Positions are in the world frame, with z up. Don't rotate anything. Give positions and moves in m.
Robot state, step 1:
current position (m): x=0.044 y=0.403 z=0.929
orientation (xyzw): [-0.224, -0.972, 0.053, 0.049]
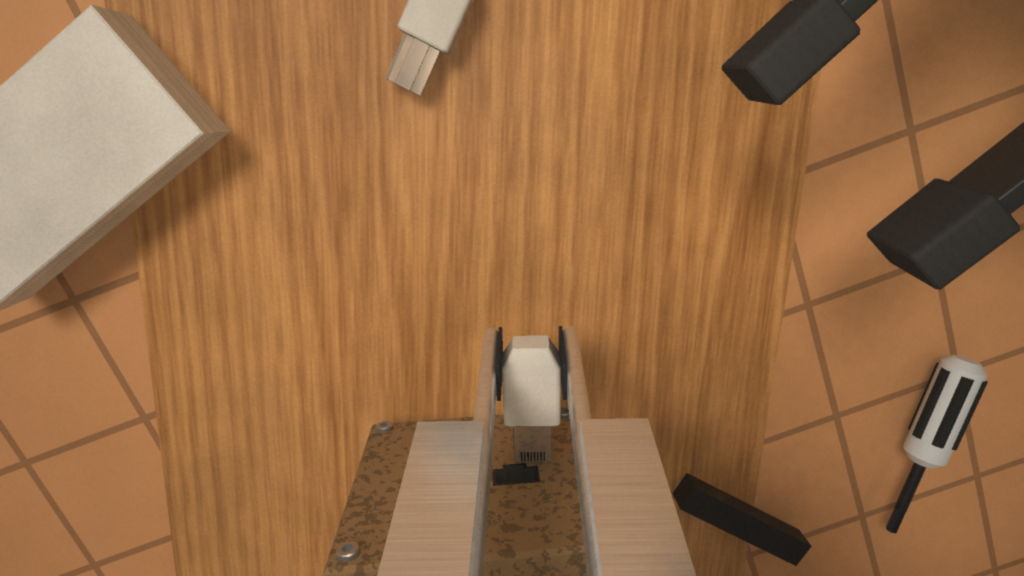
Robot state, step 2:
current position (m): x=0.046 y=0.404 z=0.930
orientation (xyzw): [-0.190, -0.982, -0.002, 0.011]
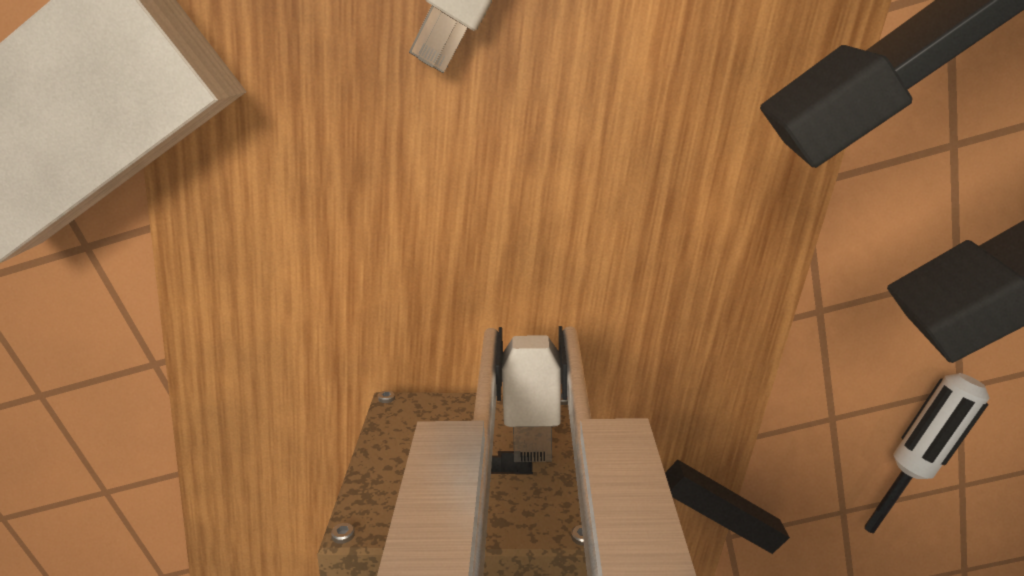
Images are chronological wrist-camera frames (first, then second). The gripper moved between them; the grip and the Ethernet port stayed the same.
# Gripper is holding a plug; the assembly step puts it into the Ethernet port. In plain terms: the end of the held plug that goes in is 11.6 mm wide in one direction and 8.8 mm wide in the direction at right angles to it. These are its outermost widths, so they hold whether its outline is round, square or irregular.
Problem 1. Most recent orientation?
[-0.190, -0.982, -0.002, 0.011]

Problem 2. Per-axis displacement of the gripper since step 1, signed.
x=0.002 y=0.001 z=0.001

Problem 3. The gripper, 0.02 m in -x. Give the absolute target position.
x=0.026 y=0.404 z=0.930
